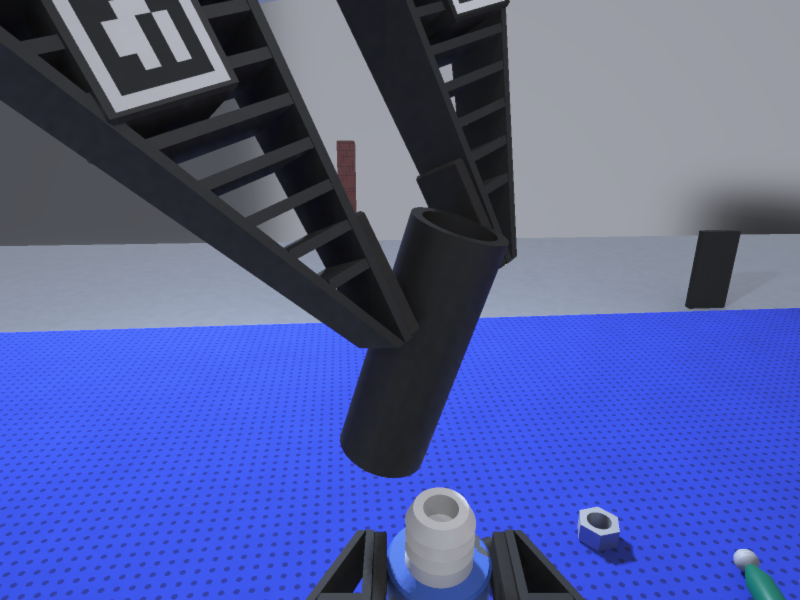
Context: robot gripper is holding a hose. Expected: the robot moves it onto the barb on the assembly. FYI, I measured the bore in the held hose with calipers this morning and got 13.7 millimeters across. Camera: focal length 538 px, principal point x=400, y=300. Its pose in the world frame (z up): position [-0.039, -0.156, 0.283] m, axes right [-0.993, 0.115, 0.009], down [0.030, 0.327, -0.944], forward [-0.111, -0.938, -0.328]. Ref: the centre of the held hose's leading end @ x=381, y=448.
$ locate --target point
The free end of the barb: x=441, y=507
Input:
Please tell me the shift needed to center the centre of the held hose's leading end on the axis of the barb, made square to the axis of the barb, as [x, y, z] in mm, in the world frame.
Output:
[-9.8, 14.2, -1.1]
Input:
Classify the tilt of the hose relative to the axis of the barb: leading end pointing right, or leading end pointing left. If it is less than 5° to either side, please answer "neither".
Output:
left
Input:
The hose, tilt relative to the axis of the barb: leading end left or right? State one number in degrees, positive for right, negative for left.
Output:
-17
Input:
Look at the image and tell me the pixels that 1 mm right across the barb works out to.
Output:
5.4
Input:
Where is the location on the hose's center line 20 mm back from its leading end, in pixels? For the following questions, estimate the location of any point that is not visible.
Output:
x=410, y=366
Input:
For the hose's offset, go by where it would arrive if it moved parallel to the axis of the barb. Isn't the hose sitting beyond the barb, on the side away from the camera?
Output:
Yes
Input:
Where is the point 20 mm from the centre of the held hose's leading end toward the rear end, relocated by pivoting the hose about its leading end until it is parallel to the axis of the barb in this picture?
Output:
x=380, y=364
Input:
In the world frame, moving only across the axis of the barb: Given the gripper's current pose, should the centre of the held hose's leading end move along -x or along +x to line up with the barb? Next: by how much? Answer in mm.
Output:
9.8 mm -x
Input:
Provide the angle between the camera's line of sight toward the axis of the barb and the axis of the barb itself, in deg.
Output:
45
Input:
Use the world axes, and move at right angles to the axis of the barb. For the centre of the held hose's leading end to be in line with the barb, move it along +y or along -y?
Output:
+y
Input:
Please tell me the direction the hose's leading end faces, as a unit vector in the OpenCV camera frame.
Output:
[-0.29, 0.89, 0.36]
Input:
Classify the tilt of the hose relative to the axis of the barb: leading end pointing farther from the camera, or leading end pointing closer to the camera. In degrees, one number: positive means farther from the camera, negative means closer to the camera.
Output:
-2
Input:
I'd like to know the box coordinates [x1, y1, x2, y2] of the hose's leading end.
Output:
[339, 420, 422, 479]
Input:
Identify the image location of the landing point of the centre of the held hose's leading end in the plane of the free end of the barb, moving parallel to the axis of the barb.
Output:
x=381, y=459
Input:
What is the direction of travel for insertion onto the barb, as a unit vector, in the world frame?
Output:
[-0.02, -0.09, -1.00]
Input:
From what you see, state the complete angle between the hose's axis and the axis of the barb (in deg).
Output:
17
